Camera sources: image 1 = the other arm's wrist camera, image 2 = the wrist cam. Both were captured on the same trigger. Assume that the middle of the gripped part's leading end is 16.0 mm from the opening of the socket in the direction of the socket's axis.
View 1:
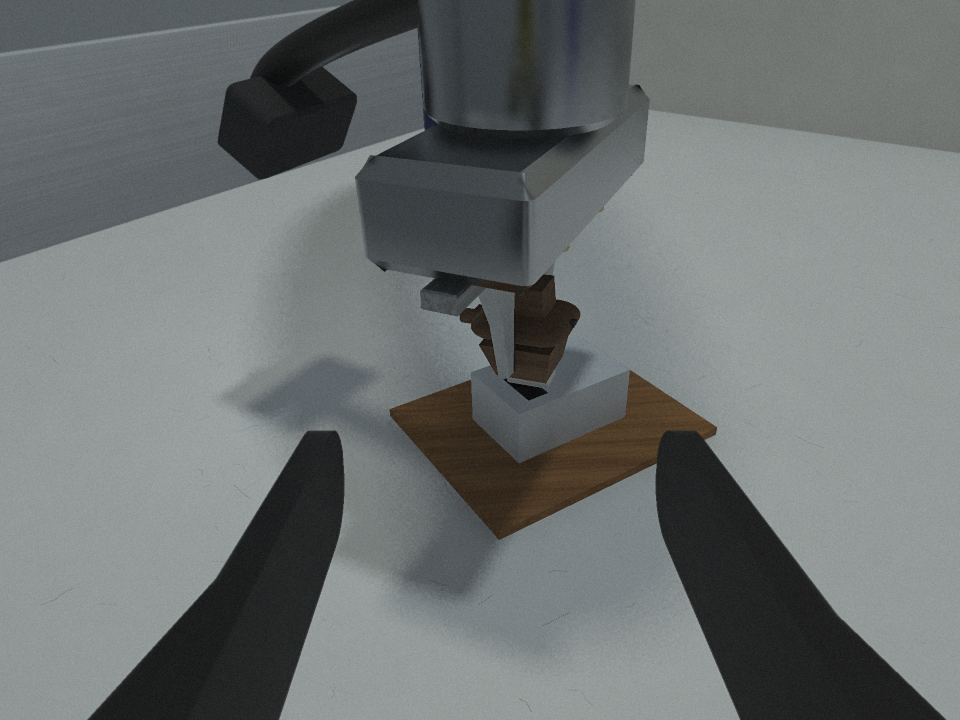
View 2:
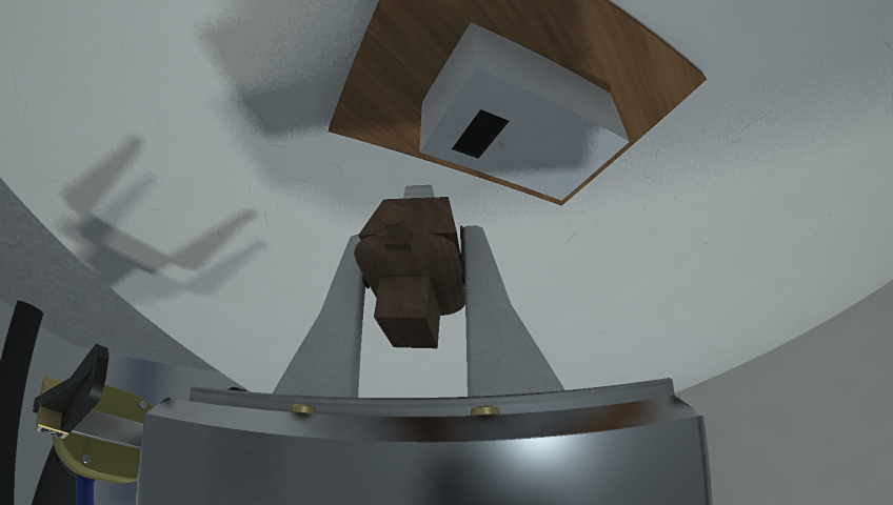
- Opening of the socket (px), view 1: [525, 386]
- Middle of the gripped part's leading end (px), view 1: [531, 379]
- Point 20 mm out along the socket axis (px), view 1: [525, 342]
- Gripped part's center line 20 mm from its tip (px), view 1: [526, 332]
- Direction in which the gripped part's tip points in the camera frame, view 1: [0.12, 0.83, 0.55]
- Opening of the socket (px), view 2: [479, 135]
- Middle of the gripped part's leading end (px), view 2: [423, 202]
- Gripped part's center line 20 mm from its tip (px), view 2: [416, 262]
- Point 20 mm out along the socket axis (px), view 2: [483, 189]
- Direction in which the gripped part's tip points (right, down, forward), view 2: [0.06, -0.83, 0.55]
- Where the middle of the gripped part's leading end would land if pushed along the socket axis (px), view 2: [424, 161]
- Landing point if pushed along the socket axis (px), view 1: [530, 415]
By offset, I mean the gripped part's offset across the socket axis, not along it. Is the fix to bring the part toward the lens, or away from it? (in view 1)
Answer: Away from the lens, 19.5 mm.
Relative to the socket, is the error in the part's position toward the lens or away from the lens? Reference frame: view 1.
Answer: Toward the lens
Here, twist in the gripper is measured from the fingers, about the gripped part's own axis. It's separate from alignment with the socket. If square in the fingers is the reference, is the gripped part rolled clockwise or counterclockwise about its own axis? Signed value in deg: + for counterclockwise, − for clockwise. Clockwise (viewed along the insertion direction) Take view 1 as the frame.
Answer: 0
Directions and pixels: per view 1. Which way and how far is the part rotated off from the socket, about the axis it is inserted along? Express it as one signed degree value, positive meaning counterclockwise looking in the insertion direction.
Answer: +33°
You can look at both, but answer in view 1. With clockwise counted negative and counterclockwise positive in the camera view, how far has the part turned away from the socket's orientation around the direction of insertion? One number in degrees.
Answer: +33°
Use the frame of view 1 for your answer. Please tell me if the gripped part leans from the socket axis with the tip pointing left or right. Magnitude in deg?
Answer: 5° right
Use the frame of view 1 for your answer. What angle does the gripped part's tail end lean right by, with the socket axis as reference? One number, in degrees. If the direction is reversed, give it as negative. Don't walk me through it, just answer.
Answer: -5
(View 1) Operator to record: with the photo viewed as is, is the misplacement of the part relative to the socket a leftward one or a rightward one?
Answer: Rightward
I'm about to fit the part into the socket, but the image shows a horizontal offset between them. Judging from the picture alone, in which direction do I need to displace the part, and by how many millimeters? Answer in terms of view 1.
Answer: Left, 2.2 mm.
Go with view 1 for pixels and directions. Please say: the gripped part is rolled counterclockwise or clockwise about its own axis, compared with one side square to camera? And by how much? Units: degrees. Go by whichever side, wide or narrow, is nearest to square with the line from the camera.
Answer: 25° clockwise
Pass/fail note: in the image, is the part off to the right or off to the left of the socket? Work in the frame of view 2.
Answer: Off to the left
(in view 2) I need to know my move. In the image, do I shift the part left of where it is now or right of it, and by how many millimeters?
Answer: Right of it, 16.4 mm
